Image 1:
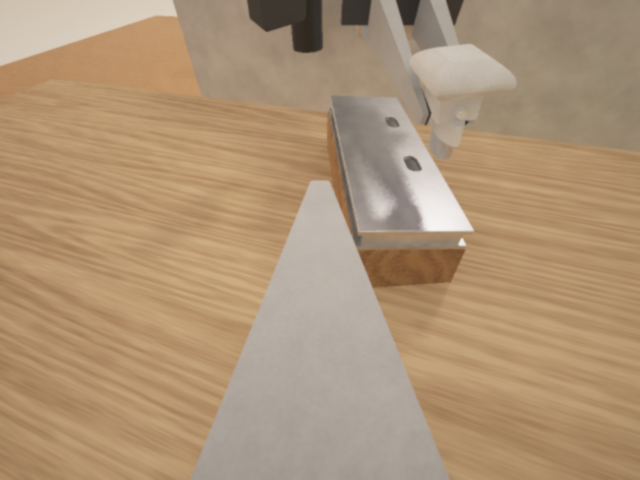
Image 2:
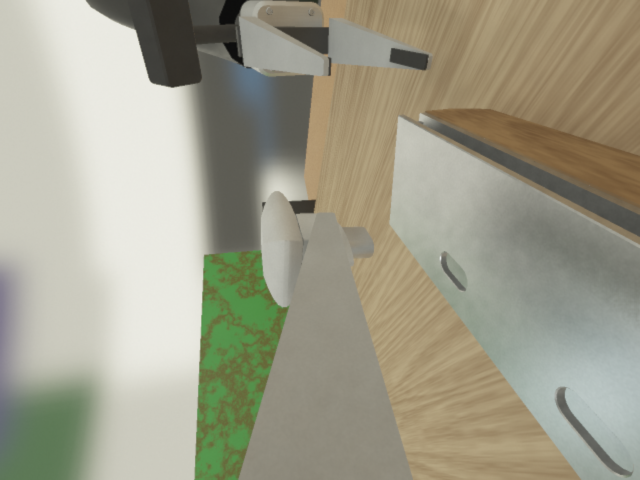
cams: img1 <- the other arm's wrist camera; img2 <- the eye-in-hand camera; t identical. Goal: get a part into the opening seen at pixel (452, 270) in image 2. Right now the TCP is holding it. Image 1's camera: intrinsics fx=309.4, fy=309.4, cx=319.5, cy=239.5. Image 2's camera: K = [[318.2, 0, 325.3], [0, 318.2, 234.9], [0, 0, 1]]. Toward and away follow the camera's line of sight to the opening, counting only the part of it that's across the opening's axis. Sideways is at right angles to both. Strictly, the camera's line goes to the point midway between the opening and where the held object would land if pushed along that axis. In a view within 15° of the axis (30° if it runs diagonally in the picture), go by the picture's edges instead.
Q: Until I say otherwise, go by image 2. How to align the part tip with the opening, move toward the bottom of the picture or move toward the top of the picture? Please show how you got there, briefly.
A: Leading end at (367, 241), opening at (452, 270)
Gap along the axis ≈ 27.3 mm
Pushed straight in, it lands at (419, 233)
Its miss has a component of 42.0 px toward the top of the picture
Scale that way ≈ 2.2 px/mm
Offset = 42.0 / 2.2 = 19.1 mm
Answer: Down

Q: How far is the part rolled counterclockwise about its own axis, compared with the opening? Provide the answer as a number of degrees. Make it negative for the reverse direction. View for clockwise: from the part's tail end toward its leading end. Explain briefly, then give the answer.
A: Across its leading end, its midline runs from (365, 249) to (368, 233)
Matched to the opening, that would run from (365, 249) to (368, 233)
So it's rolled about 0°
Answer: 0

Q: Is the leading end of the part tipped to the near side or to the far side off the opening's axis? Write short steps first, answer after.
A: If it were straight, the part would be seen about 74° from end-on
It's seen about 69° from end-on
Its tail end leans 74 - 69 = 5° to the near side, so its leading end points to the far side
Answer: Far side

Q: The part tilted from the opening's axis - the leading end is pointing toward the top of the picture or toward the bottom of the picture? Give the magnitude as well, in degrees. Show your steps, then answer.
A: Leading end at (367, 241)
30 mm back along its center line: (306, 244)
If it were straight, that would be at (306, 251)
The difference has a component of 6.5 px toward the top of the picture
At about 2.14 px/mm, that's 6.5 / 2.14 = 3.0 mm
Its tail end leans asin(3.0 / 30) = 6° that way, so its leading end points toward the bottom of the picture
Answer: Down, 6°

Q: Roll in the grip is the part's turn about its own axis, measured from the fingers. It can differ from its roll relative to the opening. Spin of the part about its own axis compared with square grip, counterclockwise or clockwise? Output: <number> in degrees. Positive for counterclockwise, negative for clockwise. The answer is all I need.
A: 0

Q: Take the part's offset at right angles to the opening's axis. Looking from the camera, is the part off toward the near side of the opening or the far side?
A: Far side

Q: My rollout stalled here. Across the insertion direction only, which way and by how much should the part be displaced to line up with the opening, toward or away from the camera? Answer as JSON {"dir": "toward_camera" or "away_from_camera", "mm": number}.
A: {"dir": "toward_camera", "mm": 23.7}
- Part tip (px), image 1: (439, 150)
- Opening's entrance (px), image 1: (412, 163)
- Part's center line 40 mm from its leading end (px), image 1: (456, 75)
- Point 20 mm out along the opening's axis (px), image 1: (420, 136)
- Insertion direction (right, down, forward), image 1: [-0.05, 0.69, 0.72]
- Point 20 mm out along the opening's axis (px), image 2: (407, 278)
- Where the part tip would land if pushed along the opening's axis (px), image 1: (425, 189)

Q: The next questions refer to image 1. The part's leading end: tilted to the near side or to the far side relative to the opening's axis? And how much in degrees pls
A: Far side, 3°

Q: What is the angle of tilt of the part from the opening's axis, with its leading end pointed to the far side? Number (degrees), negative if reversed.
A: 3
